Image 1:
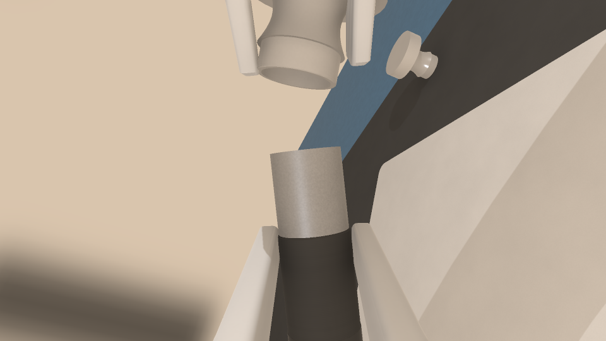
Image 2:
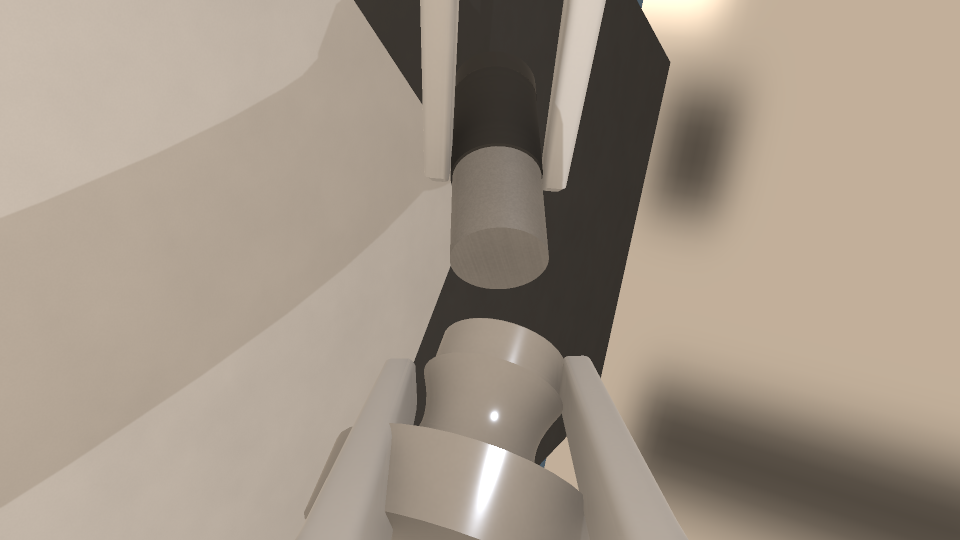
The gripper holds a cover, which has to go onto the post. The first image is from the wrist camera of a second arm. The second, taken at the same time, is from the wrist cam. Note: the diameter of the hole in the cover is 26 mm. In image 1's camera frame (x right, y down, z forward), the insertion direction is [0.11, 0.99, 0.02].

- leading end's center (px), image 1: (296, 79)
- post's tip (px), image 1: (305, 150)
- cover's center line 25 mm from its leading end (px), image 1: (308, 11)
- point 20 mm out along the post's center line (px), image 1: (299, 95)
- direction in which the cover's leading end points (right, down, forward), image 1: [-0.18, 0.98, 0.01]
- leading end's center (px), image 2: (503, 354)
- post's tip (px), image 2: (499, 260)
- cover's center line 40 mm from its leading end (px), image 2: (452, 524)
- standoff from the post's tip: 26 mm
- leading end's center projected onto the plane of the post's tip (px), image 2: (500, 265)
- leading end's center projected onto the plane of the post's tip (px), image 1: (303, 150)
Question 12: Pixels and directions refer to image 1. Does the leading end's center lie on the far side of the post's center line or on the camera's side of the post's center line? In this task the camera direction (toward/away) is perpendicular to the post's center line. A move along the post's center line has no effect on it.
far side
